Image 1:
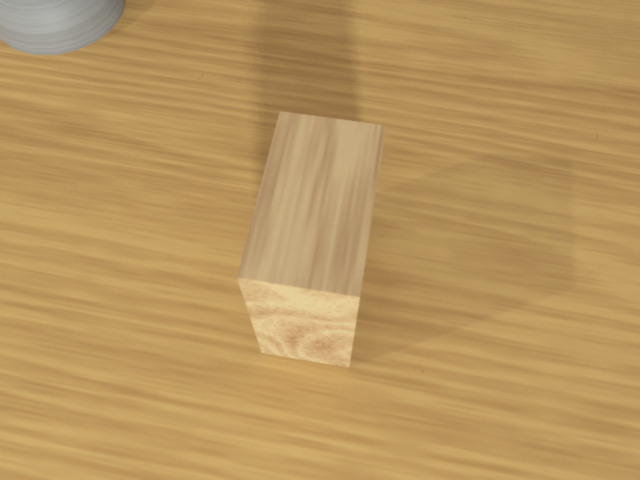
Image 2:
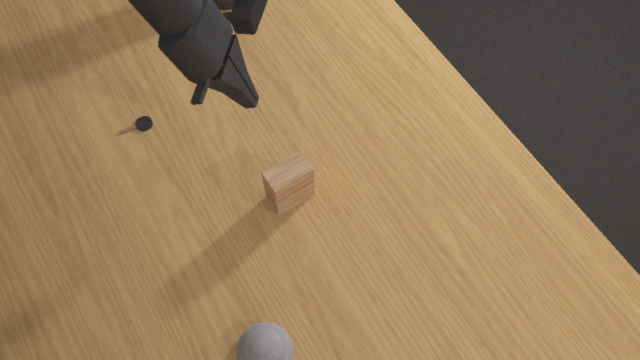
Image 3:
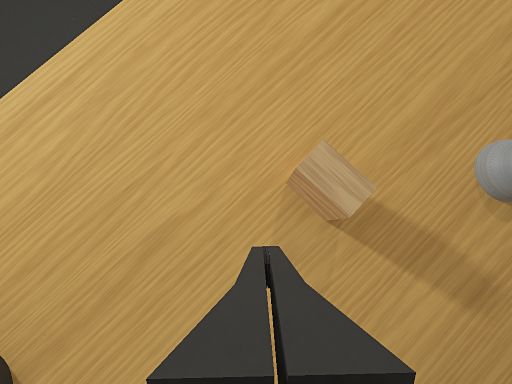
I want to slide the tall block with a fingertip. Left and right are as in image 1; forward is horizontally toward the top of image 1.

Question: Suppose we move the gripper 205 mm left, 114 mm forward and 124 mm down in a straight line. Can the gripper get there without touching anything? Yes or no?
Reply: No
